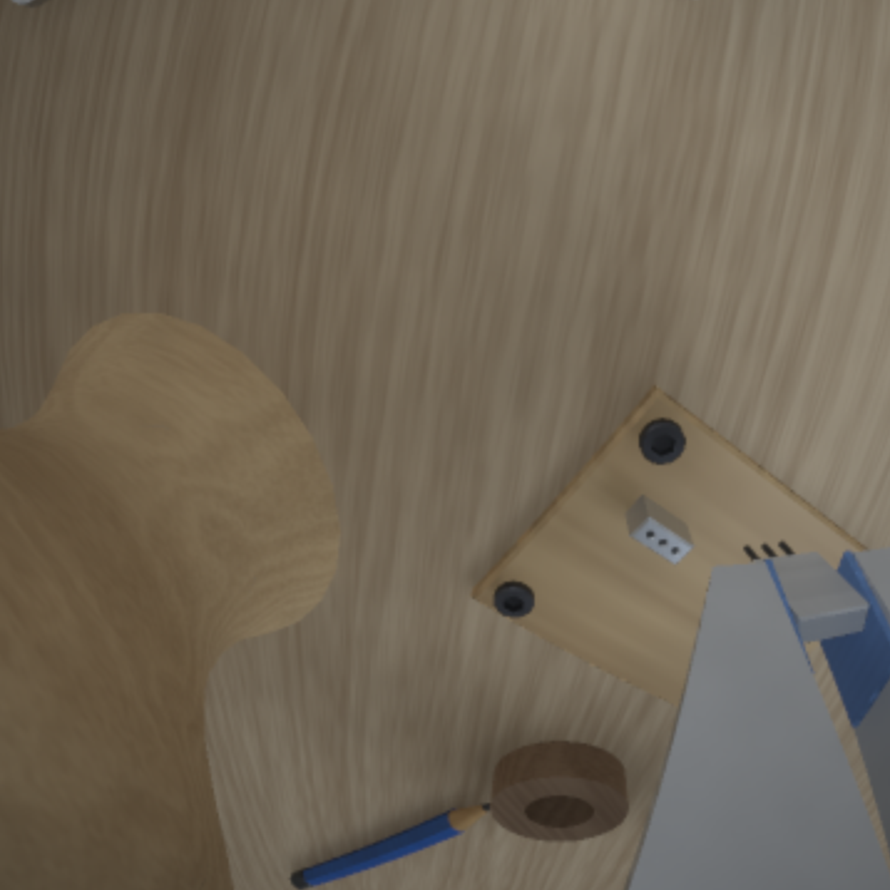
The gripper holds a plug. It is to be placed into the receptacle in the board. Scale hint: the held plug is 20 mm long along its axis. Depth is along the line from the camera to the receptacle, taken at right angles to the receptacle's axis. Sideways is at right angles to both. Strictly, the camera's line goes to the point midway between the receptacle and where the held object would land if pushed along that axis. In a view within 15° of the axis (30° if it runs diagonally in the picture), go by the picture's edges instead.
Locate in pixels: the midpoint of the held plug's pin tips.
(764, 546)

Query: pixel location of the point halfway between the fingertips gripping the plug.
(793, 595)

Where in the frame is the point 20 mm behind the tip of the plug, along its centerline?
(832, 624)

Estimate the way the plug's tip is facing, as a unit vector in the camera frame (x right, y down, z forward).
[-0.06, -0.11, 0.99]

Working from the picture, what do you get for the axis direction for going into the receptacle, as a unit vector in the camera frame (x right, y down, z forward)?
[0.01, -0.23, 0.97]

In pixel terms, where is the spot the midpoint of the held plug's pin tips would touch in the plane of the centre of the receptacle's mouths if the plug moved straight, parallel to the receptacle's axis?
(743, 507)

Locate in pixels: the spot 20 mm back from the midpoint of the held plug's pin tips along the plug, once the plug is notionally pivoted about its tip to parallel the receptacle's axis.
(816, 645)

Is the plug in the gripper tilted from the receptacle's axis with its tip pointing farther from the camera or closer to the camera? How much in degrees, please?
Farther, 5 degrees

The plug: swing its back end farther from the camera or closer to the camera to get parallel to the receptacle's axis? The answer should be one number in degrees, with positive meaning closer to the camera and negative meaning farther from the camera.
-5

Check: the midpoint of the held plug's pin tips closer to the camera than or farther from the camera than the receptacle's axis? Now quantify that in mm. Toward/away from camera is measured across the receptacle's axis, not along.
Closer, 0.3 mm

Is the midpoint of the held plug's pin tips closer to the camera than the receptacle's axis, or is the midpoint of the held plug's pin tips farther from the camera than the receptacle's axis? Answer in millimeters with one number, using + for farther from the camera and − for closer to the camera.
-0.3

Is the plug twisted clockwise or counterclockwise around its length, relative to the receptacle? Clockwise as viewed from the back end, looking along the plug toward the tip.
Counterclockwise

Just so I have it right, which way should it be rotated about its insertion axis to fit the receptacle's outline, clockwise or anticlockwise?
Clockwise

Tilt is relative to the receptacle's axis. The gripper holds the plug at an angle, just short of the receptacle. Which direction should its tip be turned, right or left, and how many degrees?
Right, 6 degrees

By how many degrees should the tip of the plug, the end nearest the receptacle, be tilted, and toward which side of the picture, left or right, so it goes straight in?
6° to the right
